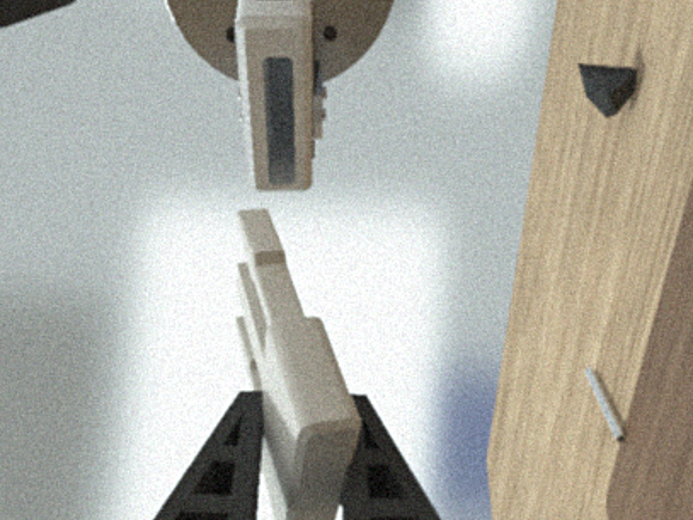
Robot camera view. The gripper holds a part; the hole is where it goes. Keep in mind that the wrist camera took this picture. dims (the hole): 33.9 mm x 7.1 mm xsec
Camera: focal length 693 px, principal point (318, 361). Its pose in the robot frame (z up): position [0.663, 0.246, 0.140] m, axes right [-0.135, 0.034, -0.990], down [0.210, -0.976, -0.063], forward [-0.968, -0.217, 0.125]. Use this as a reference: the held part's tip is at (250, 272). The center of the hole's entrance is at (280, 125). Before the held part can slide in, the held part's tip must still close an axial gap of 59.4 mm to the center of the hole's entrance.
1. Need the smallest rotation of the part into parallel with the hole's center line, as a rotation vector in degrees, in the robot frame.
[-7, -11, 4]

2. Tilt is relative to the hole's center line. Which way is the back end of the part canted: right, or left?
It's canted right.

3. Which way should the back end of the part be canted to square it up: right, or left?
It should be canted left.

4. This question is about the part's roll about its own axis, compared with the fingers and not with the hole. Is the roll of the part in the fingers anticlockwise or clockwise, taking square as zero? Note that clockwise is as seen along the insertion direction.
Clockwise

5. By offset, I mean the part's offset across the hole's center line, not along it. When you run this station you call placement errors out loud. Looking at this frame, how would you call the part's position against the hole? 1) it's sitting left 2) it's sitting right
1

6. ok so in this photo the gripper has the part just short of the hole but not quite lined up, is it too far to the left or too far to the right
too far to the left

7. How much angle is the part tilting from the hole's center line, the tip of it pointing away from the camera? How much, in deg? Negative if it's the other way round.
-3

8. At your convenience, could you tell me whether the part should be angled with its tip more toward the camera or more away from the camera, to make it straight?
Away

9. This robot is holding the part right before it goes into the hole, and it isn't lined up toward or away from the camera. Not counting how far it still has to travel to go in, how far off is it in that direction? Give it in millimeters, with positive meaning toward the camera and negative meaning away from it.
+1.9 mm

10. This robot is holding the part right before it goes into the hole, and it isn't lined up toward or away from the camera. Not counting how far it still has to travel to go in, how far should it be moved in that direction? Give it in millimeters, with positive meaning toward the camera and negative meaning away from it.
-1.9 mm

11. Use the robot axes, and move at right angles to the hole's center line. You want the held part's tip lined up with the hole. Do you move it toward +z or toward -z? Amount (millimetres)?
4.8 mm -z

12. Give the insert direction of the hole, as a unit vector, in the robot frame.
[-0.81, 0.56, 0.16]

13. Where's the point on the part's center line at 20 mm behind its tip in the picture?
(273, 351)

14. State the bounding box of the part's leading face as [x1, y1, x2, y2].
[234, 207, 268, 327]

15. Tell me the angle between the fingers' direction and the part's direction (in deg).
17

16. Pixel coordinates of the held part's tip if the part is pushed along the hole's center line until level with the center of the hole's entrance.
(259, 117)
